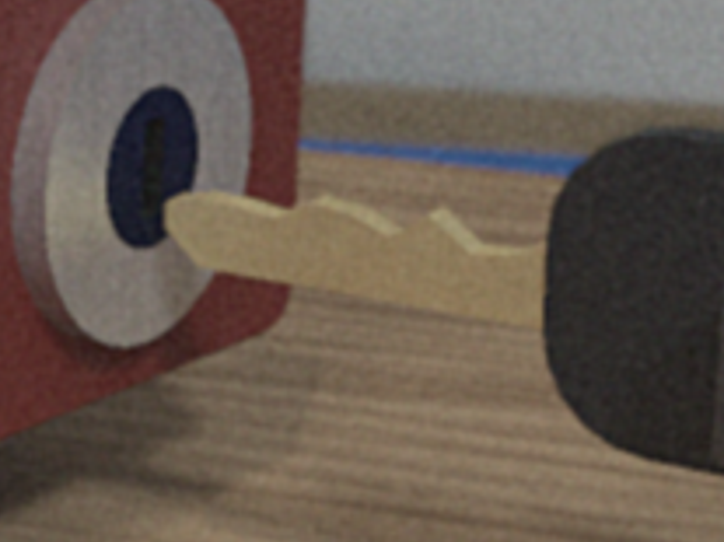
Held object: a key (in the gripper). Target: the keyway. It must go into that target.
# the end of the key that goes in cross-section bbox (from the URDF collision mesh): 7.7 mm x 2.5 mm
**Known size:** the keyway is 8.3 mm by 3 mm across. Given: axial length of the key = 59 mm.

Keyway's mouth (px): [152, 167]
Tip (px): [174, 212]
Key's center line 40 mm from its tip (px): [634, 290]
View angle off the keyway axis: 57 degrees
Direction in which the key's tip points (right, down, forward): [-0.83, -0.17, 0.54]
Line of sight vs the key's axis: 60 degrees
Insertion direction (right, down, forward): [-0.80, -0.19, 0.56]
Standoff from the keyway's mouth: 2.3 mm
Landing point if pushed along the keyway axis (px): [151, 207]
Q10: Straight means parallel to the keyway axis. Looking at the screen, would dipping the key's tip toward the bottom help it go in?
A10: No
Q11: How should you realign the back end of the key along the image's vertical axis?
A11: Tilt it down
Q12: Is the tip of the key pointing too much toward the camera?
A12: Yes
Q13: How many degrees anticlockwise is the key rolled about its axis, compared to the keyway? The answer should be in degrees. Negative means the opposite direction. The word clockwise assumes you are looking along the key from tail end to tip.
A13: 3
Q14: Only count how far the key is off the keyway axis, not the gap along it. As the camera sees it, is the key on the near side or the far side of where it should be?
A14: the far side
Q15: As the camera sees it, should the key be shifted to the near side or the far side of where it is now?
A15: the near side
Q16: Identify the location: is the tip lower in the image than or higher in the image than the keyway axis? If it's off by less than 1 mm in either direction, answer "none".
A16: Lower
